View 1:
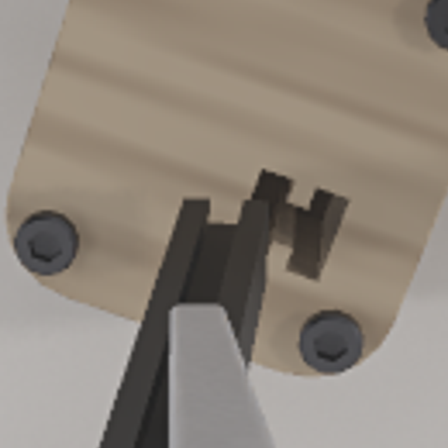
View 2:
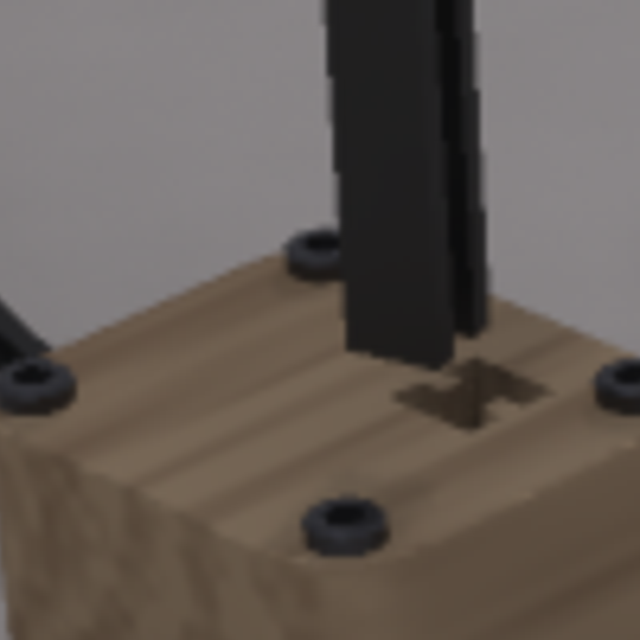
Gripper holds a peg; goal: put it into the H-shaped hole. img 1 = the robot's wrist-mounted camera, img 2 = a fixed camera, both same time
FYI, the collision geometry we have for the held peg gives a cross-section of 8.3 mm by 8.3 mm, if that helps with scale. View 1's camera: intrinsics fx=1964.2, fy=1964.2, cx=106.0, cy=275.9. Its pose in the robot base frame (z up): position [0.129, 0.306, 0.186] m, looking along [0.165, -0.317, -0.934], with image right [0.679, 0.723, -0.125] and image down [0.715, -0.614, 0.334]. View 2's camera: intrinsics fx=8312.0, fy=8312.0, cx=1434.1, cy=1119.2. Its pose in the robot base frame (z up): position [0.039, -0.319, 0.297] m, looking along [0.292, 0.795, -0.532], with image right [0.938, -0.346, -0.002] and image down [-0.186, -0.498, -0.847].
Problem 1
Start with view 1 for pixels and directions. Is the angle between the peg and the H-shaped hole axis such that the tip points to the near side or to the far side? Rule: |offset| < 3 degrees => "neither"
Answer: neither

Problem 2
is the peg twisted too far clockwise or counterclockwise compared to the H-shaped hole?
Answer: counterclockwise
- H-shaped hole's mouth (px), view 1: (290, 225)
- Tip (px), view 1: (225, 238)
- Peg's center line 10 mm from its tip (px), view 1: (216, 274)
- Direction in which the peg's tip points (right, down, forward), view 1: [0.15, -0.36, 0.92]
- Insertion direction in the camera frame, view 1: [0.13, -0.33, 0.93]
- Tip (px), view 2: (418, 340)
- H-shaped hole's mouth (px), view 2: (471, 394)
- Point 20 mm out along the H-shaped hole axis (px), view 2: (455, 165)
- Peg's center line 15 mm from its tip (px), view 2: (408, 168)
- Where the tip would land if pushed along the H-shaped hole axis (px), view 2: (425, 424)
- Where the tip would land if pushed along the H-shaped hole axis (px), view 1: (230, 215)
